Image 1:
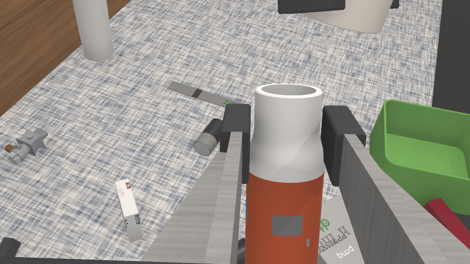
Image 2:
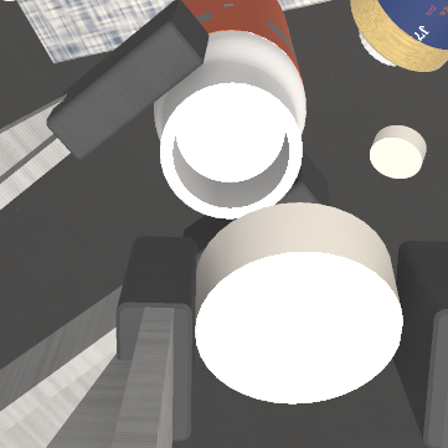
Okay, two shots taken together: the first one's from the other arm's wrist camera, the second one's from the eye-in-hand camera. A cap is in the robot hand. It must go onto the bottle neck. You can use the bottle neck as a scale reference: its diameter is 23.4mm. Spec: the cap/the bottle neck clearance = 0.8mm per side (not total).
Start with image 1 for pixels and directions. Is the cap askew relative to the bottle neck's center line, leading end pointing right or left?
Left

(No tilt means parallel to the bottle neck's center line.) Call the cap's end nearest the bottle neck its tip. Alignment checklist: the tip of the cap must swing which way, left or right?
right

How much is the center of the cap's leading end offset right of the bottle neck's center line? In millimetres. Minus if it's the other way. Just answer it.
14.9

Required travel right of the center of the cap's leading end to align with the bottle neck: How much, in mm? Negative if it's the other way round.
-14.9

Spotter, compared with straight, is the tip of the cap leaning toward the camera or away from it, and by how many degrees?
Away from the camera, 7°

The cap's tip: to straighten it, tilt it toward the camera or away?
Toward, by 7°.
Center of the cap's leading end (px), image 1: [337, 19]
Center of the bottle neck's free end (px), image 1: [288, 89]
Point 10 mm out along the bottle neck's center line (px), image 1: [289, 60]
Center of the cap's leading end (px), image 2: [292, 280]
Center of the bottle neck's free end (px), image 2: [230, 153]
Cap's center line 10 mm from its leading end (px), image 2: [297, 326]
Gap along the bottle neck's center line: 23.9 mm
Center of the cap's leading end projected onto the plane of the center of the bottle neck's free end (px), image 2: [284, 221]
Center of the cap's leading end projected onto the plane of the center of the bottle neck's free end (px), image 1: [332, 90]
